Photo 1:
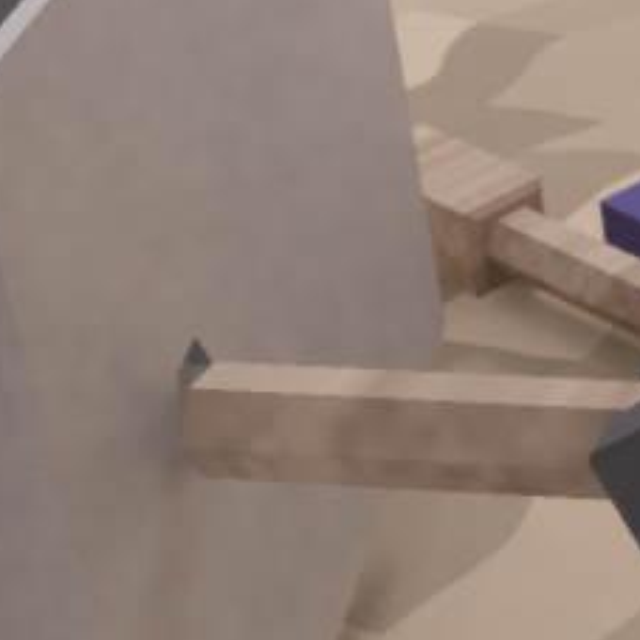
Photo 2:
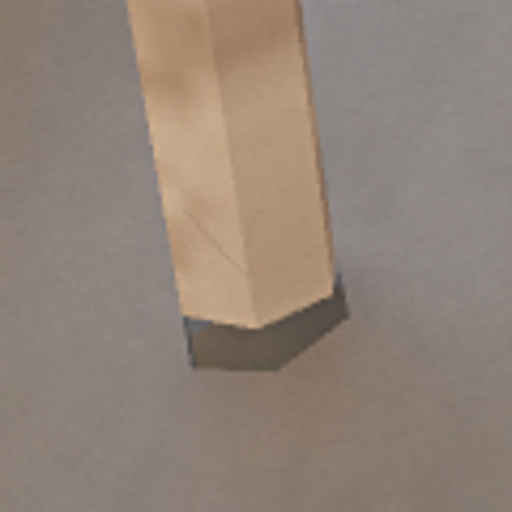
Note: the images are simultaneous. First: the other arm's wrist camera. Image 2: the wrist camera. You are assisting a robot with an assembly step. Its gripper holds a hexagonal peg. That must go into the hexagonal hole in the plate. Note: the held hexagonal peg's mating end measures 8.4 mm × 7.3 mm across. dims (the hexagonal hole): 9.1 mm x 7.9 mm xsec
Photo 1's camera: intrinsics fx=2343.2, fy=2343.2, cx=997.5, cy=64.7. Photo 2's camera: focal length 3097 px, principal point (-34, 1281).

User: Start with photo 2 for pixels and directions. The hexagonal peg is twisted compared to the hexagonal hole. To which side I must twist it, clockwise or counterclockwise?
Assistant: Counterclockwise

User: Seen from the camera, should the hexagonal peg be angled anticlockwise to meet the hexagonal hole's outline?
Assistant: Yes

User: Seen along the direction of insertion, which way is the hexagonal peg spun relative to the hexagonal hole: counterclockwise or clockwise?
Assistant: It's spun clockwise.

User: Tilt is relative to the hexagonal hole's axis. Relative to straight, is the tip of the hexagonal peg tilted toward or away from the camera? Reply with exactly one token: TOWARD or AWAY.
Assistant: TOWARD

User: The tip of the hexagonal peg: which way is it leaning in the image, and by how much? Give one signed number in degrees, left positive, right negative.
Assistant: 8°

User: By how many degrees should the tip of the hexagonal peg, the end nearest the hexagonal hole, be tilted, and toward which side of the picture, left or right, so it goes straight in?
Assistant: 8° to the right

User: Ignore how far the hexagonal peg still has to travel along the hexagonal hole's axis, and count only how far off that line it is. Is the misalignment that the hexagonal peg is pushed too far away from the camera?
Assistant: Yes

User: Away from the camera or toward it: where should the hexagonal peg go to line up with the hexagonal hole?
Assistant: Toward it

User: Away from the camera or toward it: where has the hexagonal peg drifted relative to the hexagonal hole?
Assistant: Away from it
